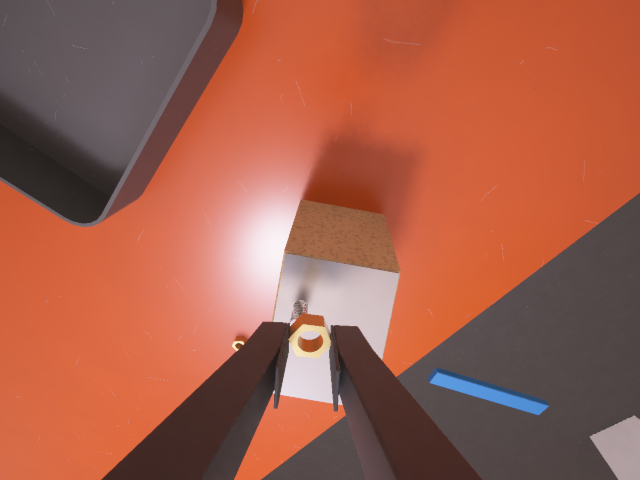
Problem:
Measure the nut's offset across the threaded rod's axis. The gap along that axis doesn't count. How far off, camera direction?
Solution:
9.0 mm too close to the camera.
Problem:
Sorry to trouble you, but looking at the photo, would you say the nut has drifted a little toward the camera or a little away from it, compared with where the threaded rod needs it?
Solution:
toward
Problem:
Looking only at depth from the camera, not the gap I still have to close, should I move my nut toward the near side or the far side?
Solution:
Toward the far side.
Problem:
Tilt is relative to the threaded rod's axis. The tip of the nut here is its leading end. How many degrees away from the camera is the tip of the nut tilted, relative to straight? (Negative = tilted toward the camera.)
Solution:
-14.7°
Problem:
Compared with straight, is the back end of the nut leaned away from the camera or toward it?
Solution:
Away from the camera
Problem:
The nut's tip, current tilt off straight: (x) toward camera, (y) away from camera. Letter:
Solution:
x
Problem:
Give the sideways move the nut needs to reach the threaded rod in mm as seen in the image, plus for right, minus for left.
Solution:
-5.0 mm
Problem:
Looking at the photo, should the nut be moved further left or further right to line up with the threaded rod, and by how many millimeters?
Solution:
Further left, 5.0 mm
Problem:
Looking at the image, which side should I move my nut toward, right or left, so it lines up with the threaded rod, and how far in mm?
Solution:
Left, 5.0 mm
